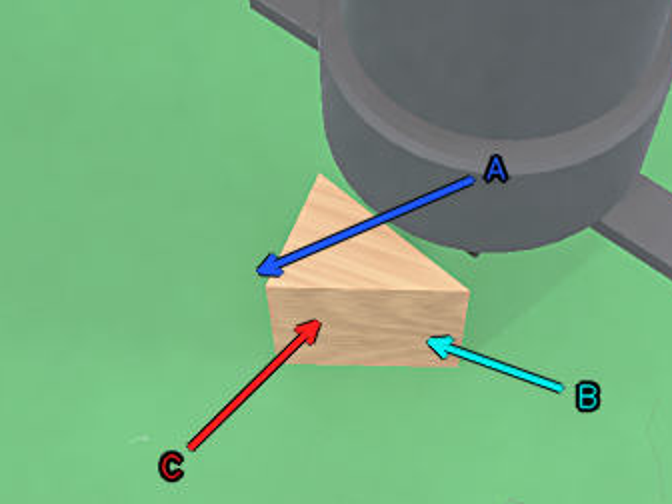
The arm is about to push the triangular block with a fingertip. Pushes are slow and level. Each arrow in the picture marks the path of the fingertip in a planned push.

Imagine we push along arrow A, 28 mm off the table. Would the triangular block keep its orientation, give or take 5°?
No
